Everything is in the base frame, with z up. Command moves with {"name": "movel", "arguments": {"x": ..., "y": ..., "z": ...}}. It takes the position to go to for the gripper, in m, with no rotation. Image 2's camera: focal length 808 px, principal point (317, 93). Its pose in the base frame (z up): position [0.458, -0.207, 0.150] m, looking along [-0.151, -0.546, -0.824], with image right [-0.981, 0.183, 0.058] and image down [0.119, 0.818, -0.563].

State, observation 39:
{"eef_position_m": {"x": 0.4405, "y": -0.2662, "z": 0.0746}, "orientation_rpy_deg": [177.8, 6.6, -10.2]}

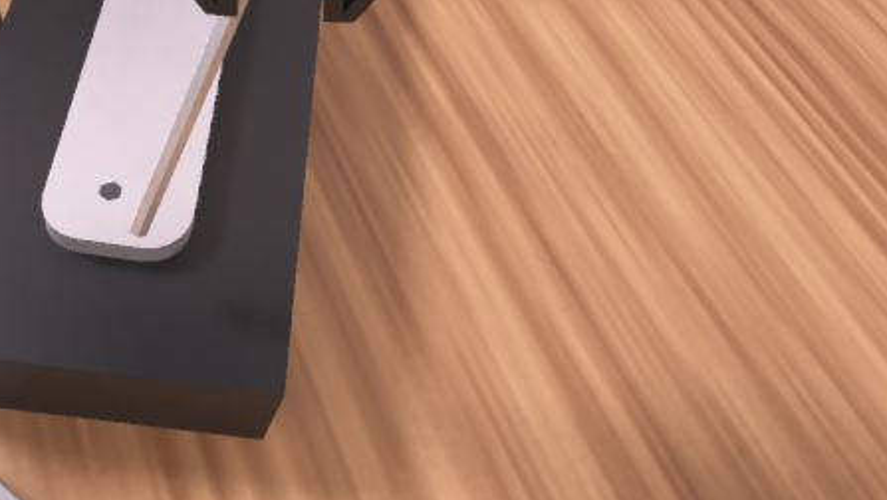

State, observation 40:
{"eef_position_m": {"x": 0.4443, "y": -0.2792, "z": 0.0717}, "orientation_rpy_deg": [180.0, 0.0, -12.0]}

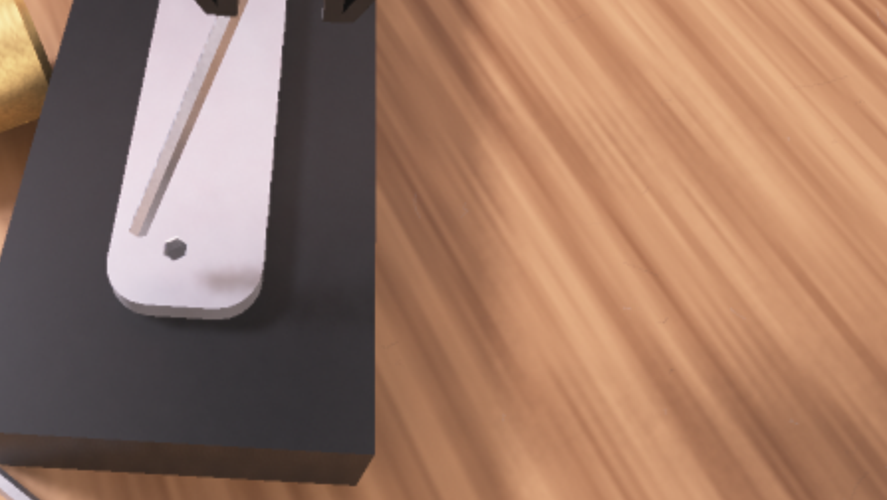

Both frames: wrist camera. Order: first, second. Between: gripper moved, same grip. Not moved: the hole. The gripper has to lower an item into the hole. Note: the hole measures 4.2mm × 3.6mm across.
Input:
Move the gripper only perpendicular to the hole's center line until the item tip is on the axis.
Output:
{"name": "movel", "arguments": {"x": 0.4391, "y": -0.2800, "z": 0.0717}}
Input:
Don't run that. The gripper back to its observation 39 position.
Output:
{"name": "movel", "arguments": {"x": 0.4405, "y": -0.2662, "z": 0.0746}}
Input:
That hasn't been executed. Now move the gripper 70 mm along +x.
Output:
{"name": "movel", "arguments": {"x": 0.5143, "y": -0.2792, "z": 0.0717}}
